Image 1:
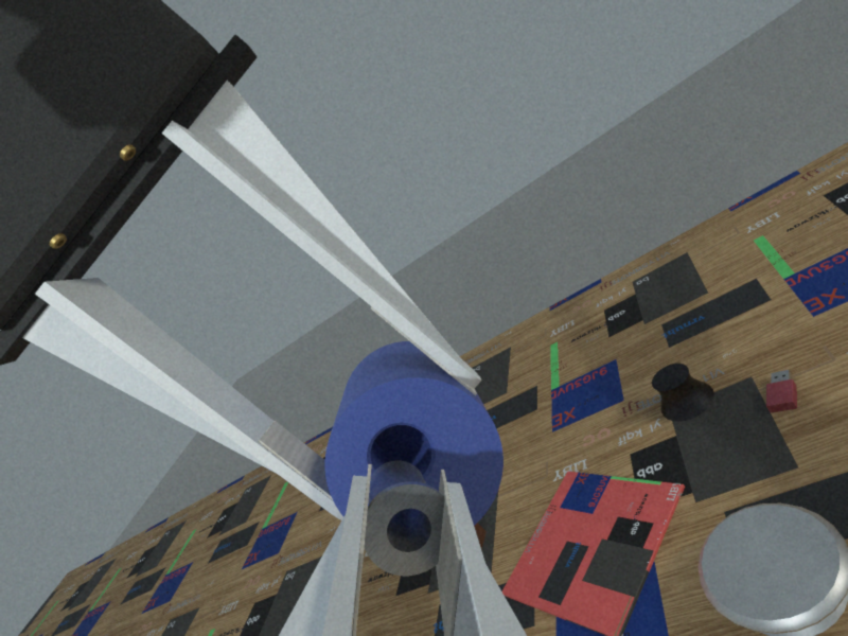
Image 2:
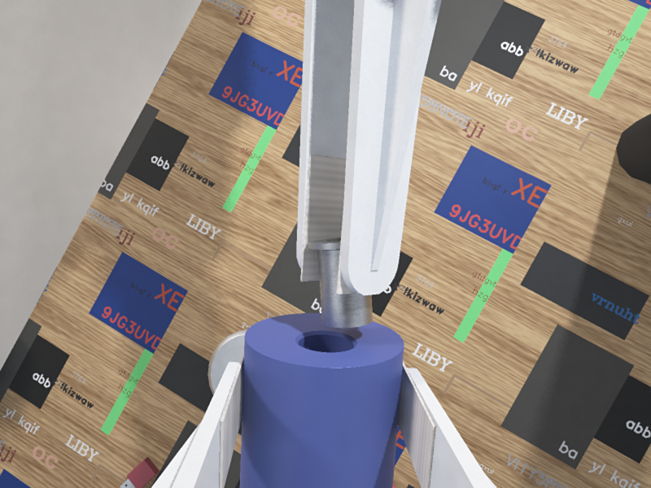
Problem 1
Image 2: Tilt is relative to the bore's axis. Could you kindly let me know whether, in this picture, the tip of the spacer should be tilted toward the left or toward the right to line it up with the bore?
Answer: The tip should be tilted toward the left.
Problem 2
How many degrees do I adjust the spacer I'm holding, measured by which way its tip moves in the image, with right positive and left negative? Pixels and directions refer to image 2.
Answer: -6.7°
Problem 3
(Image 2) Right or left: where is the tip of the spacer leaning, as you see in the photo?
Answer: right
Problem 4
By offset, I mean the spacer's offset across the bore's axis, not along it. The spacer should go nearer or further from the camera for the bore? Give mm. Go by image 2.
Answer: Nearer, 5 mm.
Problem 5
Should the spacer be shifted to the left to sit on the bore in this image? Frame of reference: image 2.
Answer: Yes
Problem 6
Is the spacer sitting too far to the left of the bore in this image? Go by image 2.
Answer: No
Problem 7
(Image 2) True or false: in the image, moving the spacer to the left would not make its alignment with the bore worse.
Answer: True
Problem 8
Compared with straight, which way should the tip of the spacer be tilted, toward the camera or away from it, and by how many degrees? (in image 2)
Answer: Away from the camera, 2.0°
